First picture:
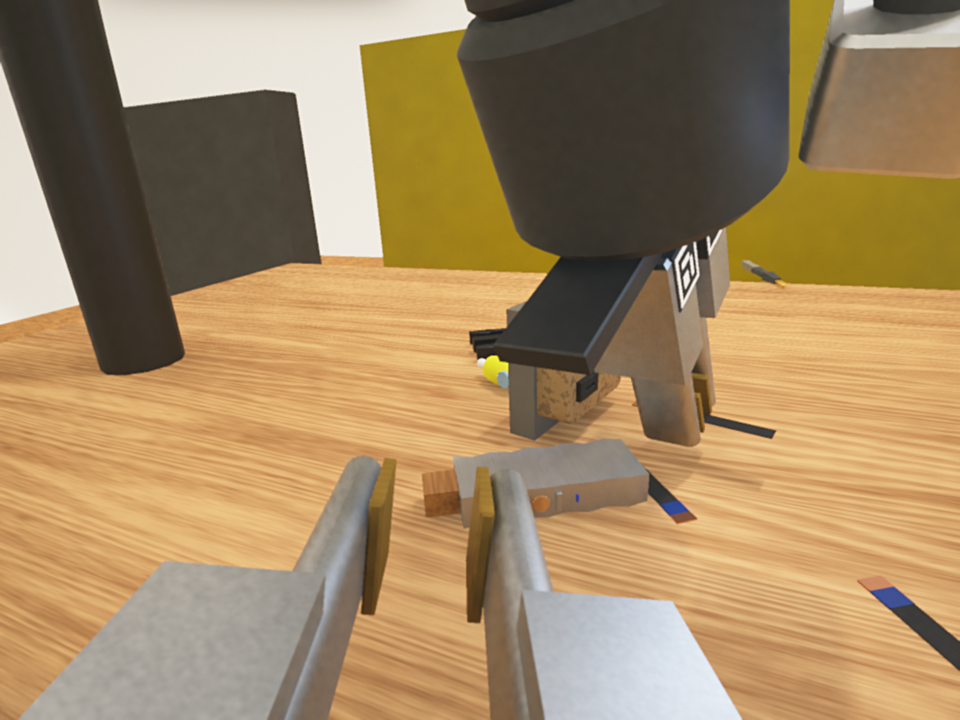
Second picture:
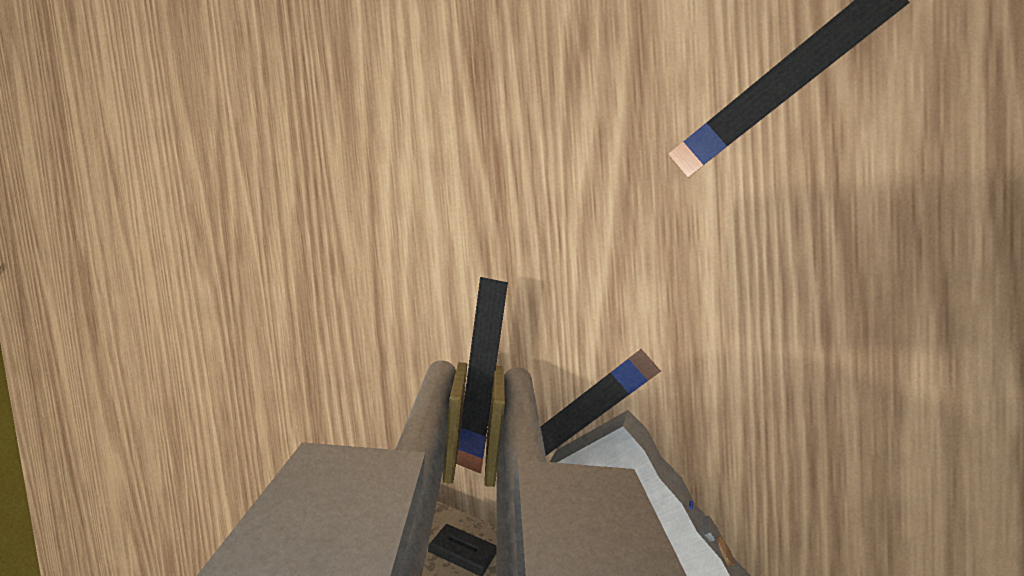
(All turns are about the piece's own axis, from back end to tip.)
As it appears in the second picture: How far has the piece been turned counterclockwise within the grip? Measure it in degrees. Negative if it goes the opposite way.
-25

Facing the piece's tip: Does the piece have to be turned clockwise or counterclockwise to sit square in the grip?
Clockwise

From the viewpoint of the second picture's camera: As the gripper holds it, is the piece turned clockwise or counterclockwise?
Clockwise

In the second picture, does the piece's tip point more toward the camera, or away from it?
Away

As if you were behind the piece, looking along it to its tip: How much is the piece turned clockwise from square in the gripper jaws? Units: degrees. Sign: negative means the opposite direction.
25
